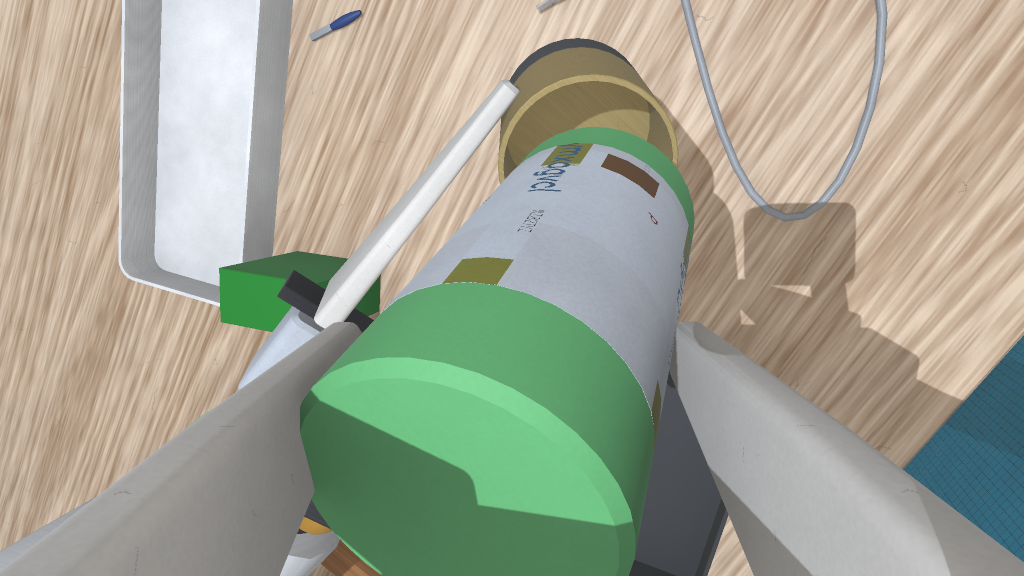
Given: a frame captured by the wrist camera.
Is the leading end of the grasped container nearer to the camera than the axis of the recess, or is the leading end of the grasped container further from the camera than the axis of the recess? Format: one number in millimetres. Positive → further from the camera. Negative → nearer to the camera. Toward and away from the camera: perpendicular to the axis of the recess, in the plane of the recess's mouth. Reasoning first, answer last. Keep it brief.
Leading end at [598, 217], recess at [587, 167]
Gap along the axis ≈ 34.0 mm
Pushed straight in, it lands at [587, 176]
Its miss has a component of 7.8 px further from the camera
Scale that way ≈ 2.64 px/mm
Offset = 7.8 / 2.64 = 3.0 mm
Answer: +3.0
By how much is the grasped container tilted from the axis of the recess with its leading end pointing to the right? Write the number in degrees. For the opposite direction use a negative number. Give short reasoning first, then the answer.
Leading end at [598, 217]
50 mm back along its center line: [555, 301]
If it were straight, that would be at [622, 309]
The difference has a component of 62.1 px to the left
At about 4.19 px/mm, that's 62.1 / 4.19 = 14.8 mm
Its back end leans asin(14.8 / 50) = 17° that way, so its leading end points to the right
Answer: +17
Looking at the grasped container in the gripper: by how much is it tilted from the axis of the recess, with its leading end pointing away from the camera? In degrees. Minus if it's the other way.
+6
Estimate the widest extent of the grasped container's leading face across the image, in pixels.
174
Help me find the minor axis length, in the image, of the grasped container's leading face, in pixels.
157
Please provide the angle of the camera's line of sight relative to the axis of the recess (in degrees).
22
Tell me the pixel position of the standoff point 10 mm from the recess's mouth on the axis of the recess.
[590, 178]
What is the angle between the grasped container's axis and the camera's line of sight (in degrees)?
27
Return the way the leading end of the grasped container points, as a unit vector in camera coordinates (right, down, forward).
[0.31, -0.50, 0.81]
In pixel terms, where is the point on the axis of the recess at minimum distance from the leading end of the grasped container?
[599, 208]
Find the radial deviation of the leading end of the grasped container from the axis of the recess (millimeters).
3.1
